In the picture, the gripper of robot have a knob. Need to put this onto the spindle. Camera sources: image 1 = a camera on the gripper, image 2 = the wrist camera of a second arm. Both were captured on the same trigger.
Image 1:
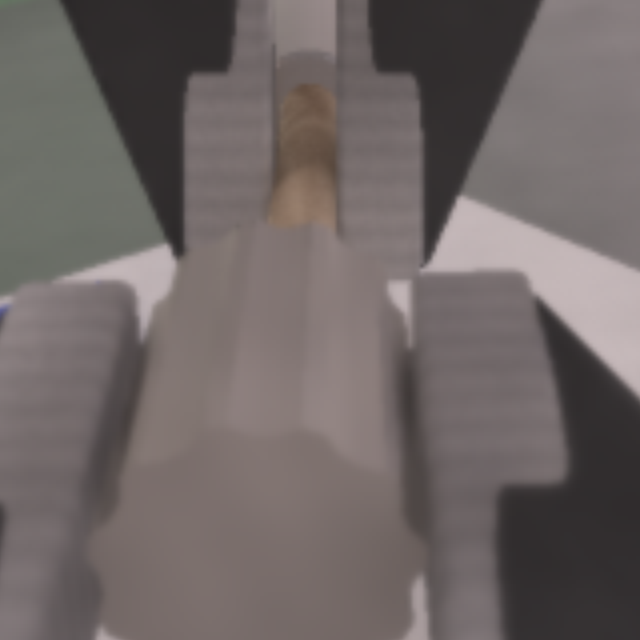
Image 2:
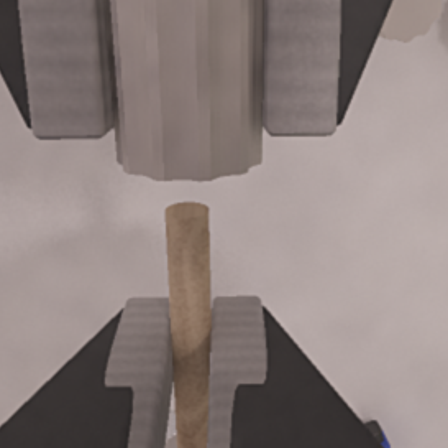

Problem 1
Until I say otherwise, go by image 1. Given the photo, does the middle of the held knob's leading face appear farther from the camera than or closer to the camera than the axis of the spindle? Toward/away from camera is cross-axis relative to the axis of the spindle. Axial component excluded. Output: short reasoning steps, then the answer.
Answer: Image 1: leading end at x=279, y=334, spindle at x=296, y=312
Image 2: leading end at x=190, y=159, spindle at x=187, y=209
Let g be the gap along the axis, d the offset away from image 1's camera, and s the offset to the right in image 1
s ≈ -1.1 mm
In image 1 it looks 1.5 mm out along the axis: 0.5 g + 0.86 d + 0.01 s = 1.5
In image 2 it looks 6.3 mm out along the axis: 0.93 g + 0.36 d + 0.06 s = 6.3
Solving: g = 8.0 mm, d = -2.9 mm
Answer: closer
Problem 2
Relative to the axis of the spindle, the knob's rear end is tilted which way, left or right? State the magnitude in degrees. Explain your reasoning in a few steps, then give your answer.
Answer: Leading end at x=279, y=334
20 mm back along its center line: x=262, y=526
If it were straight, that would be at x=262, y=526
The difference has a component of 0.0 px right
At about 18.07 px/mm, that's 0.0 / 18.07 = 0.0 mm
Its rear end leans asin(0.0 / 20) = 0° that way
Answer: 0°
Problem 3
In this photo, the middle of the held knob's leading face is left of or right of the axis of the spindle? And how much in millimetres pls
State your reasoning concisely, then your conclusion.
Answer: Leading end at x=279, y=334, spindle at x=296, y=312
Gap along the axis ≈ 7.9 mm
Pushed straight on, it lands at x=284, y=278
Its miss has a component of 14.9 px left
Scale that way ≈ 13.05 px/mm
Offset = 14.9 / 13.05 = 1.1 mm
Answer: left, 1.1 mm
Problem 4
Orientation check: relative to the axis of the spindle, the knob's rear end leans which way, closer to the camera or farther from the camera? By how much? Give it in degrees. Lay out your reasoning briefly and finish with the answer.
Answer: If it were straight, the knob would be seen about 31° from end-on
It's seen about 31° from end-on
Its rear end leans 31 - 31 = 0°
Answer: 0°
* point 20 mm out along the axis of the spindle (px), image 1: x=285, y=479
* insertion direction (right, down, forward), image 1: [-0.04, -0.28, 0.96]
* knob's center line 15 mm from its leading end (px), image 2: x=186, y=34
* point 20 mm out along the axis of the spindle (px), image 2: x=181, y=58
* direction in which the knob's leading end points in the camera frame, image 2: [0.00, 0.94, 0.33]
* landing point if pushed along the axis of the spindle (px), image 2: x=192, y=217
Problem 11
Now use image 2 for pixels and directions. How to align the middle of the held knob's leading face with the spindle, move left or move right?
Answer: left
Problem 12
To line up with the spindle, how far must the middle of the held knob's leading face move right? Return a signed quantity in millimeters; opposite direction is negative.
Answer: -0.7
